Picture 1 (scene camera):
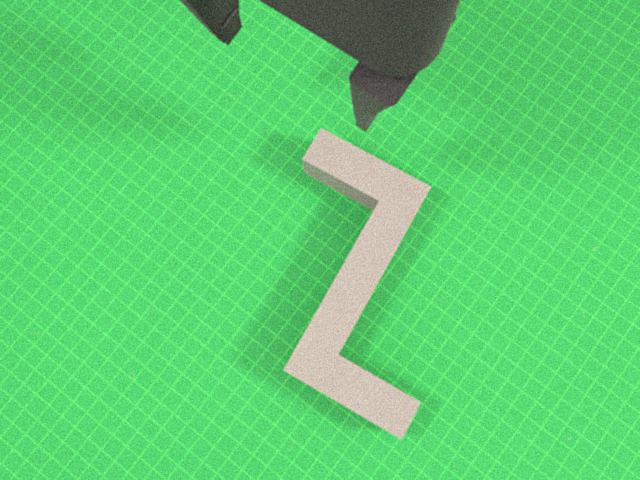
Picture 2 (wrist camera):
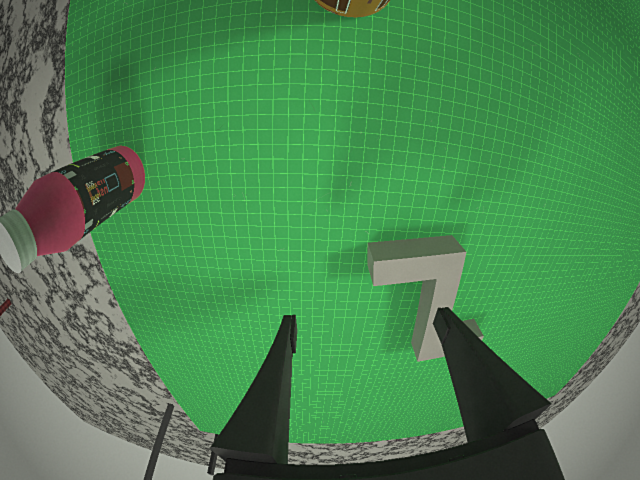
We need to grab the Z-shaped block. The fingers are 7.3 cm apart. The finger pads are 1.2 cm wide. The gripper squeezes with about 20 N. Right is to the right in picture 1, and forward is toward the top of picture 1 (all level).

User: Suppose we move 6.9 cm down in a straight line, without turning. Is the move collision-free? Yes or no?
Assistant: No
